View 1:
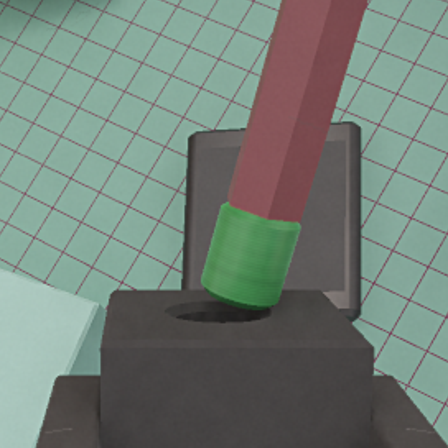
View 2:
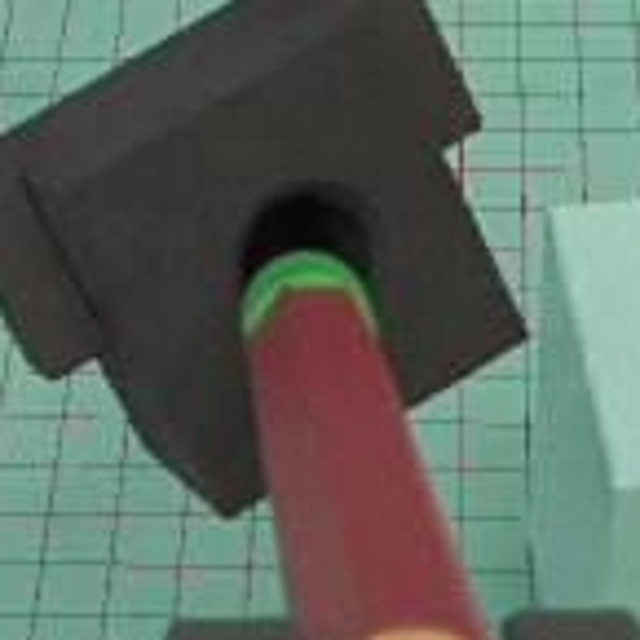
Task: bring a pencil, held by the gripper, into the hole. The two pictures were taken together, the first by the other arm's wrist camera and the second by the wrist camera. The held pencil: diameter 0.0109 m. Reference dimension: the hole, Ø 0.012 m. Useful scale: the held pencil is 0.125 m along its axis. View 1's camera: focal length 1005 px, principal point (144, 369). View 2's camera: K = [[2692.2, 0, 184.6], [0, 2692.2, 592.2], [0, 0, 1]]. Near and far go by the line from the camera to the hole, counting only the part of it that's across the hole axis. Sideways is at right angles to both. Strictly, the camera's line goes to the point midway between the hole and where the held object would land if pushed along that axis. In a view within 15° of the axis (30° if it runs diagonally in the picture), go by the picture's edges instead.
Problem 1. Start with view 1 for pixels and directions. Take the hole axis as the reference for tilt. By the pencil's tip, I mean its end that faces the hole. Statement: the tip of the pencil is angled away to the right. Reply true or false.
false
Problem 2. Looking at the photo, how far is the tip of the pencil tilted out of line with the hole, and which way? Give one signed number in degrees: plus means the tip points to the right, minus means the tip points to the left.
-14°
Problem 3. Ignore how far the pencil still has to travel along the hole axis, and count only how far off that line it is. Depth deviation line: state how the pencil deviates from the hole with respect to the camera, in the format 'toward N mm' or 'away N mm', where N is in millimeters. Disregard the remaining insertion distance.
away 3 mm
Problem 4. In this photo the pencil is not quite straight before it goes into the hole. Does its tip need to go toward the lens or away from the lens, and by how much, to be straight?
Toward the lens, 6°
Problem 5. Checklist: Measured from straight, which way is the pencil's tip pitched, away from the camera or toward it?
The tip is pitched 6° away from the camera.
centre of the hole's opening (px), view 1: (218, 311)
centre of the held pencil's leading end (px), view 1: (237, 297)
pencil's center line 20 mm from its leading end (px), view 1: (279, 154)
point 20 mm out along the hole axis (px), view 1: (221, 159)
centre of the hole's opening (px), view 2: (311, 263)
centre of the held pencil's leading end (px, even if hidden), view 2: (304, 312)
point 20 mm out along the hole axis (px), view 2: (390, 304)
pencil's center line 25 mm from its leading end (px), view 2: (320, 373)
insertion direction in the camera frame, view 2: [-0.27, -0.28, 0.92]
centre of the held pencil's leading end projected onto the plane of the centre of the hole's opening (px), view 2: (299, 310)
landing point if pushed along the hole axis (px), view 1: (237, 306)
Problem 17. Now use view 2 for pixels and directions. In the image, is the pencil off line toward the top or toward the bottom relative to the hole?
Toward the bottom
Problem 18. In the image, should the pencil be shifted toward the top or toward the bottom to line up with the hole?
Toward the top
